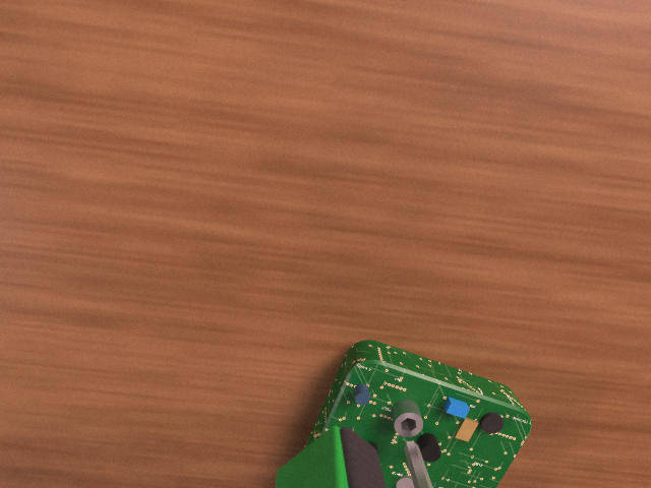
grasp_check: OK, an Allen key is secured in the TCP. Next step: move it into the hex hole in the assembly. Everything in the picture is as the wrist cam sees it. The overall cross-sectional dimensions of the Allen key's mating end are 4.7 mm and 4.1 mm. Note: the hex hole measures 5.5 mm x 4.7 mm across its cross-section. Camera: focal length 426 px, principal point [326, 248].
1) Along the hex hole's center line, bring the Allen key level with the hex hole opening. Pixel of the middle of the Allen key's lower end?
[409, 441]
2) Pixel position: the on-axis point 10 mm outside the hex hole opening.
[415, 447]
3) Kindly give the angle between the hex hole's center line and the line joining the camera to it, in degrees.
40
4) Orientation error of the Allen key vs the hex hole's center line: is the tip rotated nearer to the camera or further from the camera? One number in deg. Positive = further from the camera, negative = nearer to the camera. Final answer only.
16
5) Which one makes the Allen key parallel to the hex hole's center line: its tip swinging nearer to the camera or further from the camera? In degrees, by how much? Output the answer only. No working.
16° nearer
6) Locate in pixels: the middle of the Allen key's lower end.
[411, 447]
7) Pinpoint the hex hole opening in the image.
[408, 424]
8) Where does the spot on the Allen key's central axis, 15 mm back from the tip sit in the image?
[419, 472]
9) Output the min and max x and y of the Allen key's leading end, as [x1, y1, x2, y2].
[404, 440, 418, 454]
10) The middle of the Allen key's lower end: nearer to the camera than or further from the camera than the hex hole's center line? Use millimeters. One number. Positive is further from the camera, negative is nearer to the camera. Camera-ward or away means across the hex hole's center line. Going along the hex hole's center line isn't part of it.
6
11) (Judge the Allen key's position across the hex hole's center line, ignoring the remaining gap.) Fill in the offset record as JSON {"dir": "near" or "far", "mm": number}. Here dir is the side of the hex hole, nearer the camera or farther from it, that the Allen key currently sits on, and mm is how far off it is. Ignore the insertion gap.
{"dir": "far", "mm": 6}
